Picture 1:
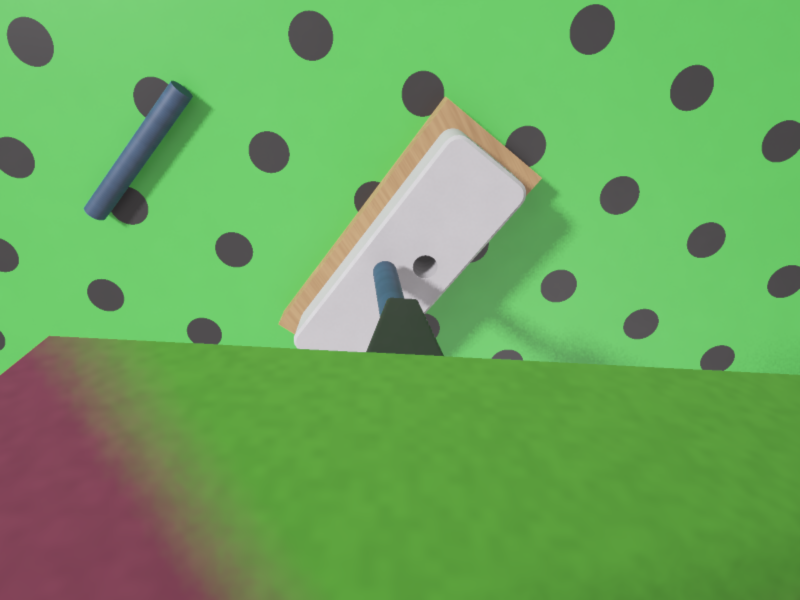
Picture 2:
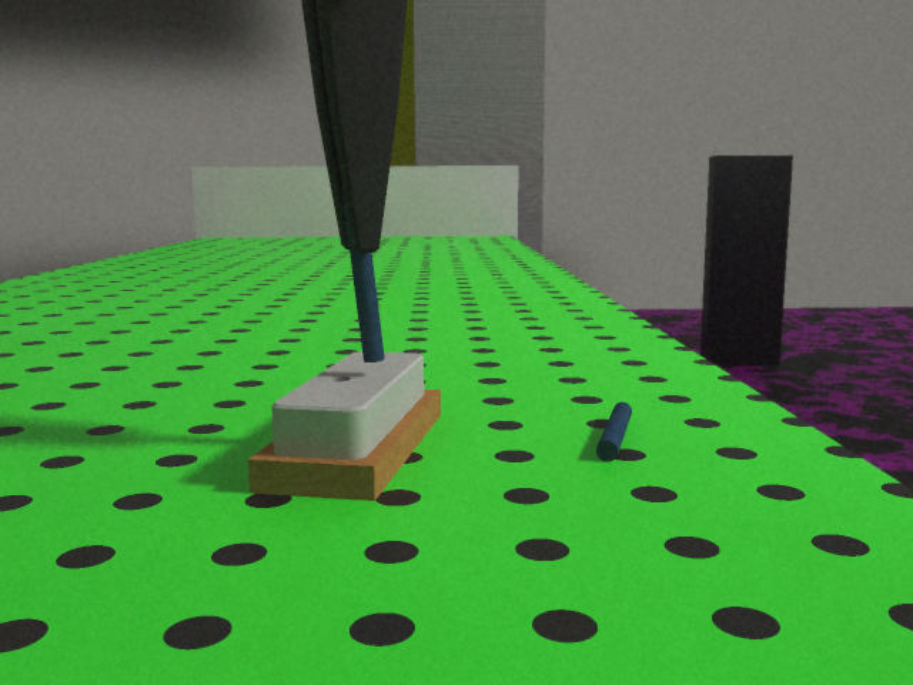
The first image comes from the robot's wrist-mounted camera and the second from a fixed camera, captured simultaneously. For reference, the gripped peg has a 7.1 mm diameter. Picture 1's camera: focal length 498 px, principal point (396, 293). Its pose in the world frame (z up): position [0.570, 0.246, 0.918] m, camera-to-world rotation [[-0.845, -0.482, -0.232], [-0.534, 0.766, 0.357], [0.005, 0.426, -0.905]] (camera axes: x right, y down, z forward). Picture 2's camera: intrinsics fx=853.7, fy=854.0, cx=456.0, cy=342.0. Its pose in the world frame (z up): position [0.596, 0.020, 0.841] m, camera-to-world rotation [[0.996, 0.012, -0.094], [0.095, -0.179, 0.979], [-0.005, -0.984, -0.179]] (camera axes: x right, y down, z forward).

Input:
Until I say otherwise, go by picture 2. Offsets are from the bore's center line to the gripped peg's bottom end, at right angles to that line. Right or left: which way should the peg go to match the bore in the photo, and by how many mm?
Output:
Left, 11.5 mm
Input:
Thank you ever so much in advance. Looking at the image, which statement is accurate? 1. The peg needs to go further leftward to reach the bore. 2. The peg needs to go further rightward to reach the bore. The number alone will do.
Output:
1
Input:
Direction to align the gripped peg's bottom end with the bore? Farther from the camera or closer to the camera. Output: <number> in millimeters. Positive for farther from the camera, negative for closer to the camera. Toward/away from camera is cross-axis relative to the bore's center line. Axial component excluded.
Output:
-3.6
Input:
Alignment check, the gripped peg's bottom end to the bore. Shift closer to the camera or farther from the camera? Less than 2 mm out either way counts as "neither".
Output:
closer
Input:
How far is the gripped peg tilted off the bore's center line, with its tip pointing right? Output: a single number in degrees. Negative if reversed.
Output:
+6
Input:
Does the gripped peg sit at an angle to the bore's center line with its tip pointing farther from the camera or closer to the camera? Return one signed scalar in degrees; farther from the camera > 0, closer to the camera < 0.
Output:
+1
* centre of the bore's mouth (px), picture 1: (425, 266)
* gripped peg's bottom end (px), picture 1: (384, 272)
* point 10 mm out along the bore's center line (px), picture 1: (427, 280)
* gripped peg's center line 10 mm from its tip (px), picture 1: (387, 286)
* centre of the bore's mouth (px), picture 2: (339, 379)
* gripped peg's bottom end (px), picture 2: (374, 360)
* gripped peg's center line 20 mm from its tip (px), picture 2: (366, 301)
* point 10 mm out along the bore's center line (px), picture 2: (338, 349)
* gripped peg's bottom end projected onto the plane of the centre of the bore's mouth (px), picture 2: (374, 375)
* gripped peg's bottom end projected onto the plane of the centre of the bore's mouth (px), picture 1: (385, 265)
